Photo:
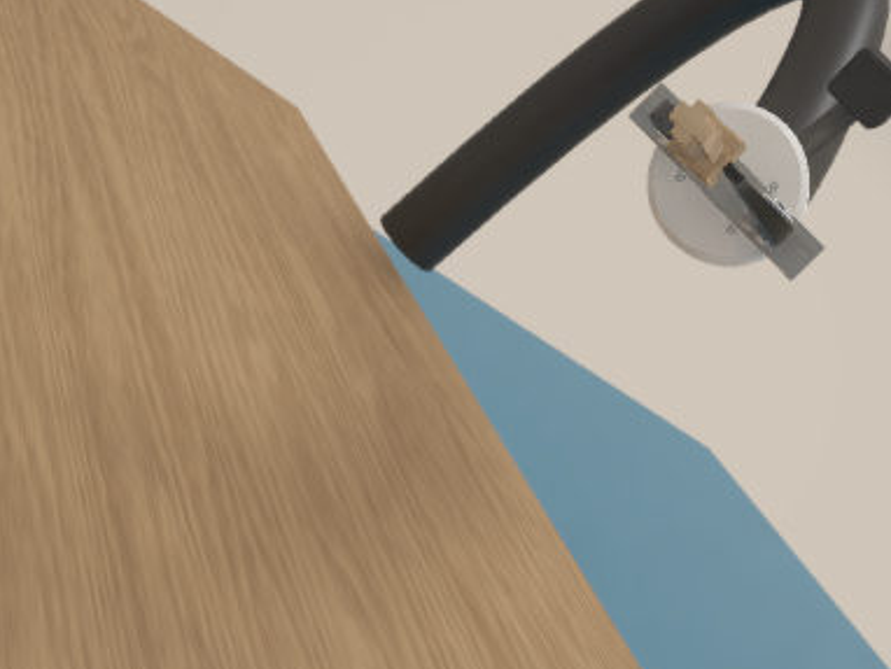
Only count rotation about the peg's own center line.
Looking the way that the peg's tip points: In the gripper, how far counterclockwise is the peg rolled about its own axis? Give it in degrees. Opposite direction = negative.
-4
